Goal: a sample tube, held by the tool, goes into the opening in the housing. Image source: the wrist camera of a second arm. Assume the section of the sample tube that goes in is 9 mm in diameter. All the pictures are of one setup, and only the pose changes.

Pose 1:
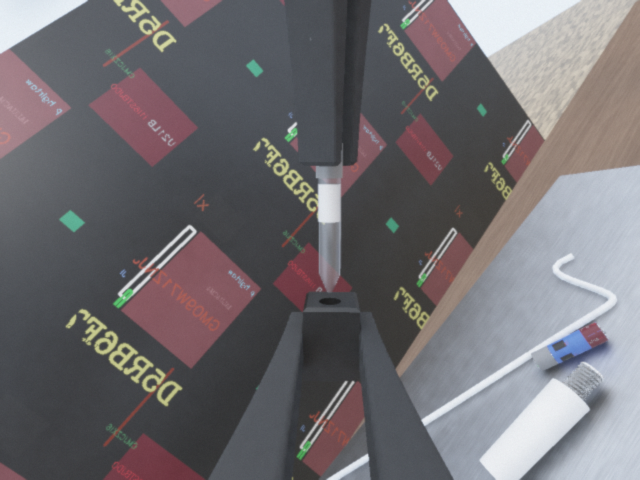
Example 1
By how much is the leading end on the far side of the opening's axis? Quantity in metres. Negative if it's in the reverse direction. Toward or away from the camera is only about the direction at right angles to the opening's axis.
0.000

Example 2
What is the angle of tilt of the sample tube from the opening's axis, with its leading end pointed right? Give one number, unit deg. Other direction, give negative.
0

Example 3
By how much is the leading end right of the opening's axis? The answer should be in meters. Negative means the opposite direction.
0.000
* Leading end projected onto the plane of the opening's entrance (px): (329, 301)

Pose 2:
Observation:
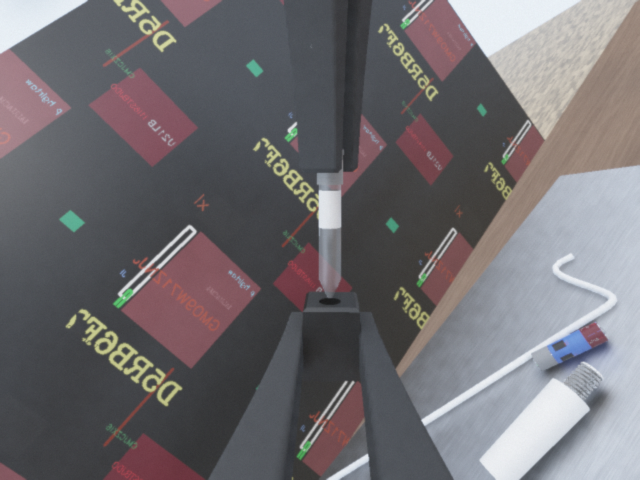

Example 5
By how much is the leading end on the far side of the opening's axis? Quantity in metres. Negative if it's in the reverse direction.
0.000

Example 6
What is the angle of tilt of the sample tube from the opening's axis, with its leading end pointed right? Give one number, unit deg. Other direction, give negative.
0

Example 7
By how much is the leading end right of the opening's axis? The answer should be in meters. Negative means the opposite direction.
0.000
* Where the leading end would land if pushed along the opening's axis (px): (329, 301)

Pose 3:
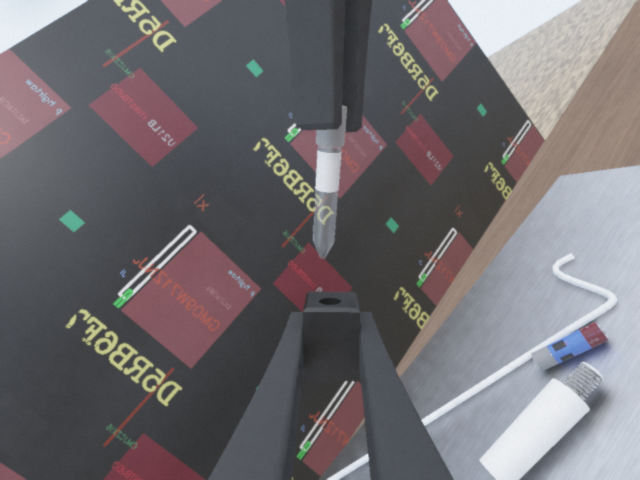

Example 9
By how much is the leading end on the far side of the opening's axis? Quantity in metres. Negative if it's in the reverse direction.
0.002

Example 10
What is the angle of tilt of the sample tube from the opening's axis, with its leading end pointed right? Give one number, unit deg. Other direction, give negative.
-4

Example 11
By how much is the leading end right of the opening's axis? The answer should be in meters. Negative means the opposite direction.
-0.003
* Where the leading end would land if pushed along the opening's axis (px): (322, 300)

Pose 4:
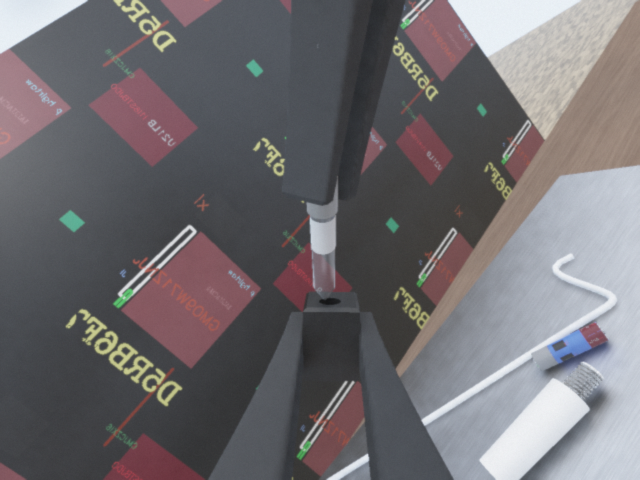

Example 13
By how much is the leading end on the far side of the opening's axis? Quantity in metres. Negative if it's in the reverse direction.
-0.001

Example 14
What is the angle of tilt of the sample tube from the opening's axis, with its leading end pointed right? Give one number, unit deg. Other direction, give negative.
1

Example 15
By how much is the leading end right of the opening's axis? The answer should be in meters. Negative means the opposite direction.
-0.002
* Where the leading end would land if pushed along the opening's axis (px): (324, 302)

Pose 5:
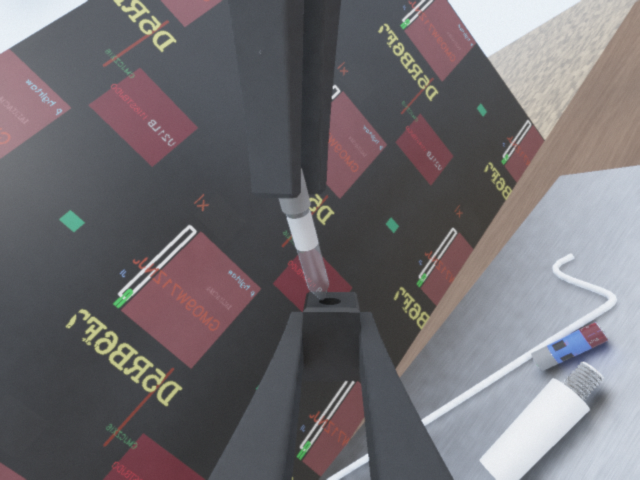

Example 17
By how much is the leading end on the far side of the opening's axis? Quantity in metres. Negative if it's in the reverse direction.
0.002

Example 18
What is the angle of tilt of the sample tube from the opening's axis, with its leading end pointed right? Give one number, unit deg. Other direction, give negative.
11

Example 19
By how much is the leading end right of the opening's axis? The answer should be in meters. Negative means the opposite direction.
-0.003
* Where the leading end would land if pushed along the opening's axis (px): (322, 299)

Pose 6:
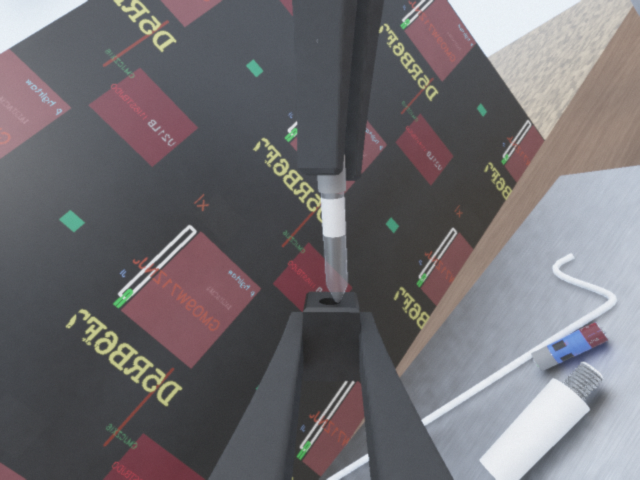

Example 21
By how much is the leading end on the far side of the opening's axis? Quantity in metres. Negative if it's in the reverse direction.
-0.002

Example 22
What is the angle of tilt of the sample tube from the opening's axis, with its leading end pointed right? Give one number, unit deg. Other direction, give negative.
3

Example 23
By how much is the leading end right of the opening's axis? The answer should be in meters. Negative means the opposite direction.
0.003
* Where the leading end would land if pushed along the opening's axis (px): (337, 302)

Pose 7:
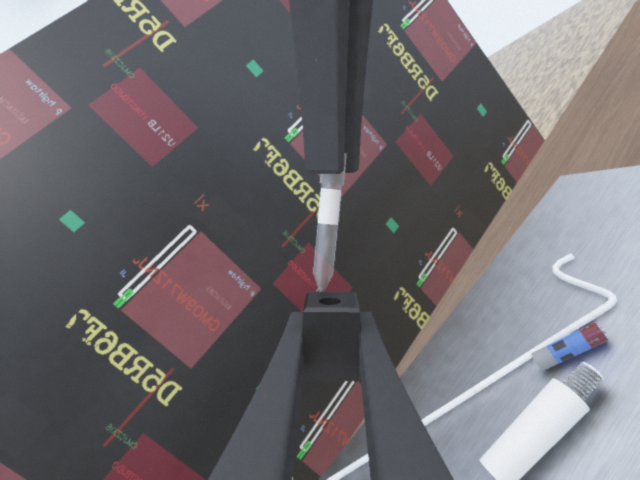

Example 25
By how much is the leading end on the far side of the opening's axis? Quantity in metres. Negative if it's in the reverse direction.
0.010

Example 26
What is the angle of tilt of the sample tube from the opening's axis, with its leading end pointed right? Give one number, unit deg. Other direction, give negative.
-6

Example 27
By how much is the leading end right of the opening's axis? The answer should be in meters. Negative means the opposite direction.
-0.004
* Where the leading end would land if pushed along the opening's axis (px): (321, 294)

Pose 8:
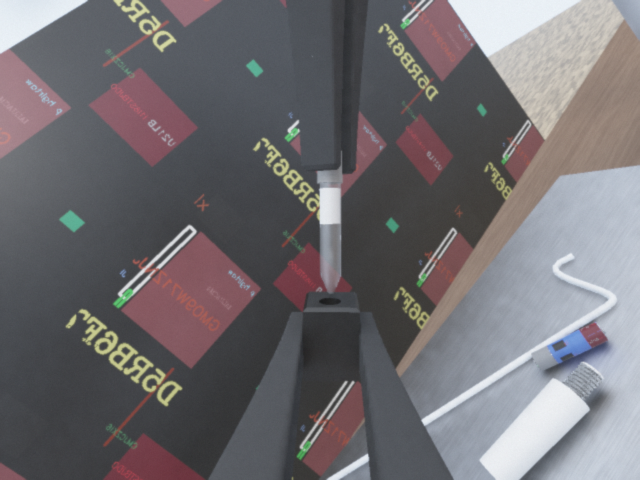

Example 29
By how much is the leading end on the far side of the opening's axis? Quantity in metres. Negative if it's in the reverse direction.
0.004

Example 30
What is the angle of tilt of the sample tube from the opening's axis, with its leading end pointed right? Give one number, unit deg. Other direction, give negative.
1

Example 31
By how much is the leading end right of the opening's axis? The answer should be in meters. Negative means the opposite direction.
0.001
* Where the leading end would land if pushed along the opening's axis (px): (331, 298)
